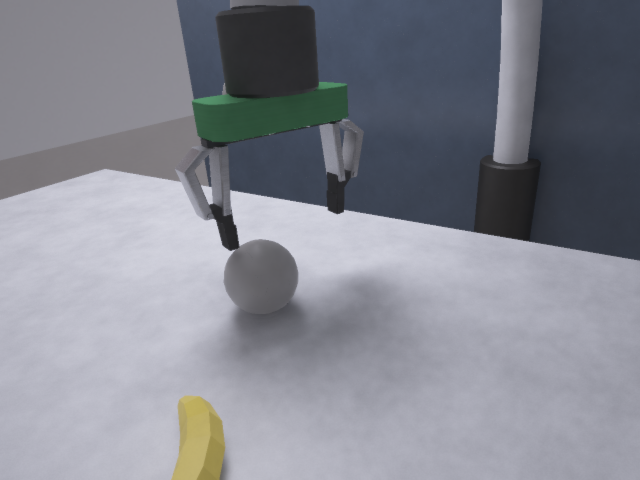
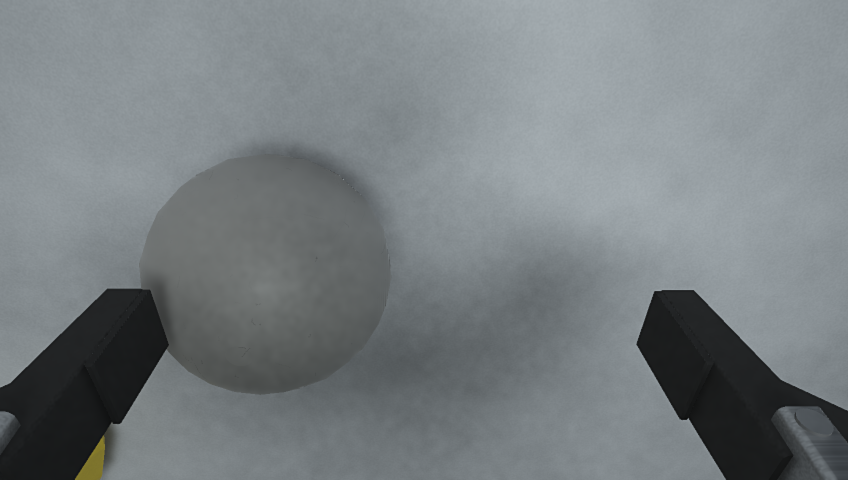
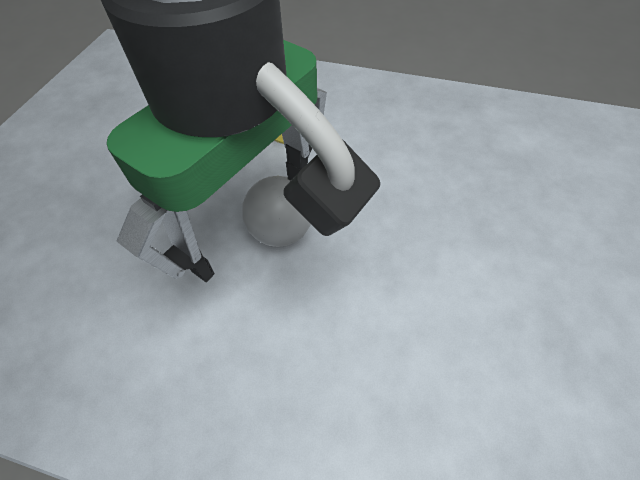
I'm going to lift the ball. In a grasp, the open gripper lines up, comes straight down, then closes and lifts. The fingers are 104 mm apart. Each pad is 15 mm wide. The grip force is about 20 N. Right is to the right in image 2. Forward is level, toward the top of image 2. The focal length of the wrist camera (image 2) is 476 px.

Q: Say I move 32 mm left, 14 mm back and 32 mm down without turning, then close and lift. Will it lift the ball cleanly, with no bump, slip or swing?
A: Yes

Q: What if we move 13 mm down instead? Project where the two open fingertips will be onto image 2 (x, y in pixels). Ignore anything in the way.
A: [185, 279] and [621, 280]
